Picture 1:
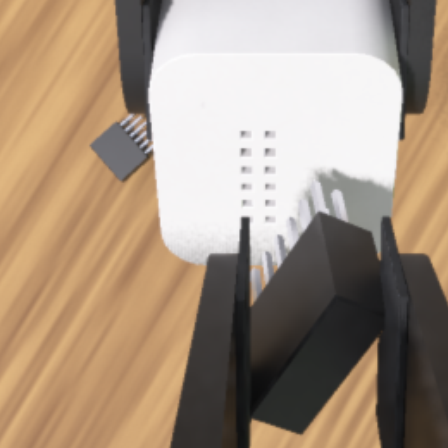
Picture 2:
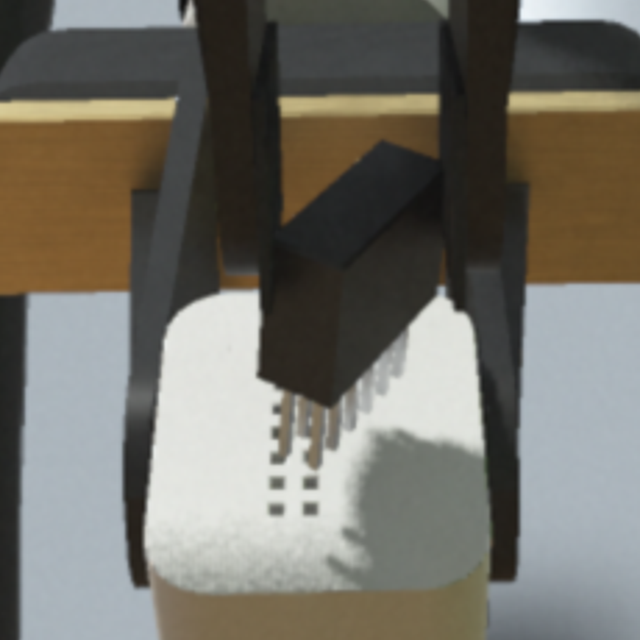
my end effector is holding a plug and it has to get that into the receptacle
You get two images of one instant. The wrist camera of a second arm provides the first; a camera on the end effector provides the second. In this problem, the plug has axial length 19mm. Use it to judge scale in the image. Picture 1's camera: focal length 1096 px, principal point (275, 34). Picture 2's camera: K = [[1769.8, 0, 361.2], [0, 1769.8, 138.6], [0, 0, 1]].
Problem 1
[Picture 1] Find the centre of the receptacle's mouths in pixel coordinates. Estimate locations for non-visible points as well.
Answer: (258, 179)
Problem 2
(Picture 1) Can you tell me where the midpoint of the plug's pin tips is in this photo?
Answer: (294, 232)
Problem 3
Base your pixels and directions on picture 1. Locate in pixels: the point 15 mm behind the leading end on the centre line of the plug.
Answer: (312, 335)
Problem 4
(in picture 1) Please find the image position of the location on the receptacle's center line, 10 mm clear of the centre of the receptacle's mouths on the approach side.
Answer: (257, 249)
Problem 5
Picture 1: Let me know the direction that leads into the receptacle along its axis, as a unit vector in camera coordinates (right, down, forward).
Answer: [0.00, -0.60, 0.80]
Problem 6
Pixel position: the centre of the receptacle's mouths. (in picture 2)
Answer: (295, 444)
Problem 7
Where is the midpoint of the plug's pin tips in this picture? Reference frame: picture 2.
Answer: (342, 413)
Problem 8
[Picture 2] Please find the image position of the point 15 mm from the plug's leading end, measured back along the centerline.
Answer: (358, 249)
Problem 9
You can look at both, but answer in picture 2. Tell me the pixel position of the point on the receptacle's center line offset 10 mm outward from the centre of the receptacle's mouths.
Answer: (290, 355)
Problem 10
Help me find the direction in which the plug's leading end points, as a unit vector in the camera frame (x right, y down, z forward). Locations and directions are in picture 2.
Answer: [-0.08, 0.85, 0.51]
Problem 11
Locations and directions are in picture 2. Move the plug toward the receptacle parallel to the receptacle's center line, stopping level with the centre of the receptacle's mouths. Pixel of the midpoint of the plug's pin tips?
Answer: (344, 464)
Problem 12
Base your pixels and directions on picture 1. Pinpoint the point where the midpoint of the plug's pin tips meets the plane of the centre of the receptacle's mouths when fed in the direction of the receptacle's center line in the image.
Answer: (294, 193)
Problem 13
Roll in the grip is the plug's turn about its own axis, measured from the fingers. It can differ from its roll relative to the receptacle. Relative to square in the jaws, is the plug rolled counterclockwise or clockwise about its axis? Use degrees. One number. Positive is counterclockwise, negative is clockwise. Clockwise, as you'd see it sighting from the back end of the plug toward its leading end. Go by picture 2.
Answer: -30
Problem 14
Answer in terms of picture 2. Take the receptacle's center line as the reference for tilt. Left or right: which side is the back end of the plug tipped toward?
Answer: Right
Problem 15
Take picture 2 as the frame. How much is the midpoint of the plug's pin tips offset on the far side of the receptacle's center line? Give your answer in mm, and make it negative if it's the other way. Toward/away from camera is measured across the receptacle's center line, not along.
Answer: -2.2
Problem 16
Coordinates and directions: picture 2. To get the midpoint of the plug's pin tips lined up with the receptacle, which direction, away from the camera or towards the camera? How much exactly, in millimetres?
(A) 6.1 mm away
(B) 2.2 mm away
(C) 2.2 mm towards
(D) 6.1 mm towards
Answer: B
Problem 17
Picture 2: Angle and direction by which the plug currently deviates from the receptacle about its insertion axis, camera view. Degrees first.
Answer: 30° clockwise
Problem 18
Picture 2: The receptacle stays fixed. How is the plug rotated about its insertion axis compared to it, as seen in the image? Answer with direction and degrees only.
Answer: clockwise 30 degrees
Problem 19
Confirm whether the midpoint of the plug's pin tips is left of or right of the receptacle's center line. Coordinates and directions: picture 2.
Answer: Right
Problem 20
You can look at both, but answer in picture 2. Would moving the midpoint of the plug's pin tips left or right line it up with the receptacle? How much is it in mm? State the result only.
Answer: Left, 3.7 mm
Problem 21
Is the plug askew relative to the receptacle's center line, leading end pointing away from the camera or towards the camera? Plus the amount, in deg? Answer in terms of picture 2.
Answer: Towards, 8 degrees
